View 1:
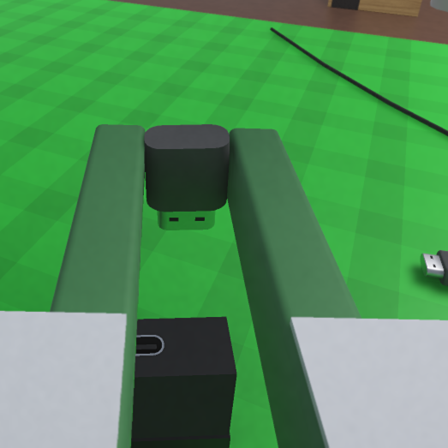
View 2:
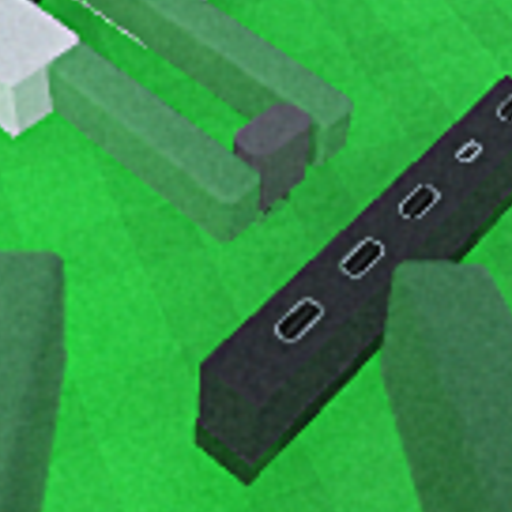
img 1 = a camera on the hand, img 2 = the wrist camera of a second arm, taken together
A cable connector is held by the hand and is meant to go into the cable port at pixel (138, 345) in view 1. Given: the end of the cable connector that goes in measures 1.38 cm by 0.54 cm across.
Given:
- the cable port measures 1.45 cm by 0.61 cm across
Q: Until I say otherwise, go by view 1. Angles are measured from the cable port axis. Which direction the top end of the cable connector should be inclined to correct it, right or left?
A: It should be inclined to the right.
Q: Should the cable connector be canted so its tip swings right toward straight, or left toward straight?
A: Left
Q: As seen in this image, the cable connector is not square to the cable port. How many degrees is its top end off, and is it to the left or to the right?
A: 2 degrees, to the left
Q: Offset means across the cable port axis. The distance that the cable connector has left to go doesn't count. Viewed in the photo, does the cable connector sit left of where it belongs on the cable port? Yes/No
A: No
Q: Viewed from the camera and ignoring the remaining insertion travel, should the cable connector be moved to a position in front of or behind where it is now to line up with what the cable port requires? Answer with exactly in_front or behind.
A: behind
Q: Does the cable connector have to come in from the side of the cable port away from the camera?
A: No
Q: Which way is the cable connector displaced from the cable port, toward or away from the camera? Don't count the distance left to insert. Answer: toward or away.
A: toward
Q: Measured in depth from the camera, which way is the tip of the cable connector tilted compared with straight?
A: Away from the camera
